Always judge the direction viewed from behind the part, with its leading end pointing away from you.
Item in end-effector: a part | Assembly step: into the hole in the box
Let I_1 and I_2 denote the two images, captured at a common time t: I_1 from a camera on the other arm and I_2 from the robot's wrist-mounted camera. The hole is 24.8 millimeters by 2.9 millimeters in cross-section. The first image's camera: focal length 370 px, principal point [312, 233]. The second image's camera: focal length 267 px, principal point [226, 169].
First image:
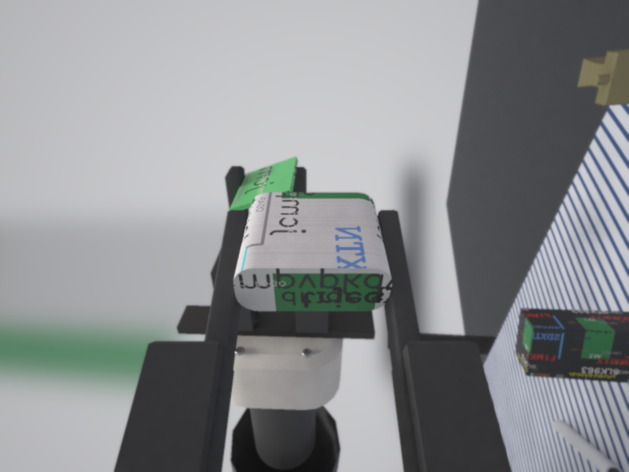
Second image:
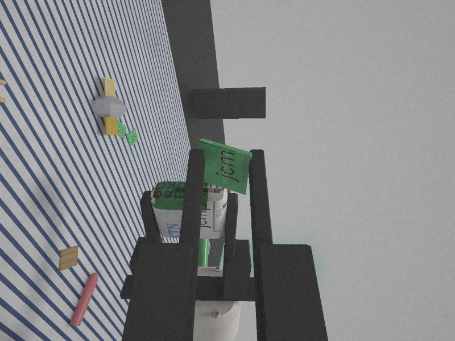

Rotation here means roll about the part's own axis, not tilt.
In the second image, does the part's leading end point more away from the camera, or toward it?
Away
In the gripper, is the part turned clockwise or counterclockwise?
Clockwise
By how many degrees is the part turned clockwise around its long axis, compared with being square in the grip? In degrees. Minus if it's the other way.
20
